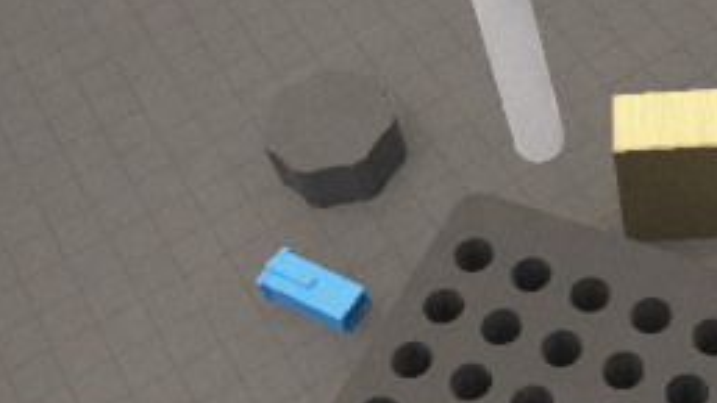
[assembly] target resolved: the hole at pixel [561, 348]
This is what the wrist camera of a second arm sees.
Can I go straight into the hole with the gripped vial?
No. Swing the gripped vial's back end 2° right and 8° to the near side, pivoting on its lower end. Move the gripped vial 4.5 mm left and 4.3 mm to the near side. Then slide it straight in.
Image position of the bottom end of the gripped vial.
(541, 146)
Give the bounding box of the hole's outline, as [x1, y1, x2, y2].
[540, 329, 583, 367]
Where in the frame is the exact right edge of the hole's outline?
(582, 343)
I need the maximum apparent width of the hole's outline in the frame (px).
43 px
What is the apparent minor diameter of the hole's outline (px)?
37 px
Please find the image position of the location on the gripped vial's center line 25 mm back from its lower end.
(507, 22)
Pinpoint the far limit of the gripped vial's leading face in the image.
(538, 131)
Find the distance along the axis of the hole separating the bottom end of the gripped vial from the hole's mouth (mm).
56.5 mm
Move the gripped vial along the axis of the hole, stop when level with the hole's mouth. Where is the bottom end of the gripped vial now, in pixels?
(579, 325)
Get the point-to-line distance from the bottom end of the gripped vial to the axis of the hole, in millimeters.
6.2 mm
